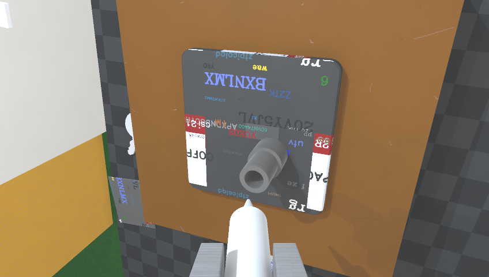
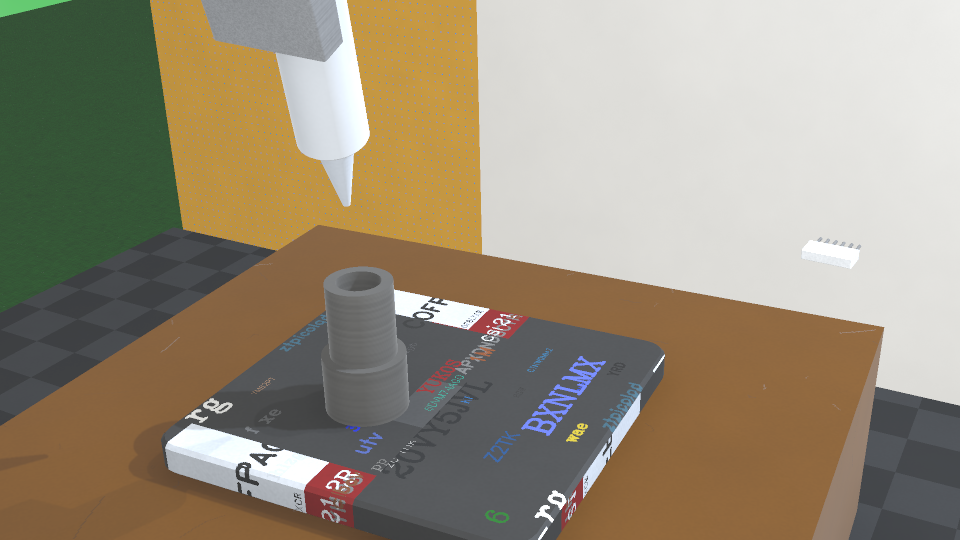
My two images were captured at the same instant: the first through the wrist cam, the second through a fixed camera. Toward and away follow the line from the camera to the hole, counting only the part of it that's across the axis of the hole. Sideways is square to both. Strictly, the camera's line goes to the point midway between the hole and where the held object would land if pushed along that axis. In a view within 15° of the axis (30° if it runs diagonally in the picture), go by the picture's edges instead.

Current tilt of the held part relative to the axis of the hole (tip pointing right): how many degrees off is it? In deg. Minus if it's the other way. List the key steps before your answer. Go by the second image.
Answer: Tip at (346, 204)
30 mm back along its center line: (322, 86)
If it were straight, that would be at (335, 63)
The difference has a component of 14.3 px left
At about 5.17 px/mm, that's 14.3 / 5.17 = 2.8 mm
Its rear end leans asin(2.8 / 30) = 5° that way, so its tip points right
Final answer: +5
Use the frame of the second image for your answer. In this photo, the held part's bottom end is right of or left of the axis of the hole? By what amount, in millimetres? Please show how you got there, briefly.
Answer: Tip at (346, 204), hole at (358, 281)
Gap along the axis ≈ 20.0 mm
Pushed straight in, it lands at (353, 289)
Its miss has a component of 5.9 px left
Scale that way ≈ 4.58 px/mm
Offset = 5.9 / 4.58 = 1.3 mm
Final answer: left, 1.3 mm
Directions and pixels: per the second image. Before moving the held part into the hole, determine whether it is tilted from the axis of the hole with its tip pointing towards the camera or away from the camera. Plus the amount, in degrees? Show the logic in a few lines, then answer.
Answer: If it were straight, the held part would be seen about 69° from end-on
It's seen about 49° from end-on
Its rear end leans 69 - 49 = 20° towards the camera, so its tip points away from the camera
Final answer: away, 20°
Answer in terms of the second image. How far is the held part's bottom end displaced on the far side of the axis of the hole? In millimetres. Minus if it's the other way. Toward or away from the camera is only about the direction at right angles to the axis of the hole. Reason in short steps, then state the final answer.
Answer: The second image: tip at (346, 204), hole at (358, 281)
The first image: tip at (248, 200), hole at (253, 179)
Let g be the gap along the axis, d the offset away from the second image's camera, and s the offset to the right in the second image
s ≈ -1.3 mm
In the second image it looks 16.3 mm out along the axis: 0.91 g + 0.43 d = 16.3
In the first image it looks 3.1 mm across the axis (right is positive): -0.49 d - 0.87 s = 3.1
Solving: g = 19.8 mm, d = -4.0 mm
Final answer: -4.0
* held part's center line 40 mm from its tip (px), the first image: (248, 259)
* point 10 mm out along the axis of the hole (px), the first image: (247, 189)
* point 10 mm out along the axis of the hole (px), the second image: (355, 239)
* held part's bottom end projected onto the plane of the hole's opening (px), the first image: (261, 179)
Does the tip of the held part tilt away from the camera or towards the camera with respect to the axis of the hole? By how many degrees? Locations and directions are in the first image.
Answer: away, 14°
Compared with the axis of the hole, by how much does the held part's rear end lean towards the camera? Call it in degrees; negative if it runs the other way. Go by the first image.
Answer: +14
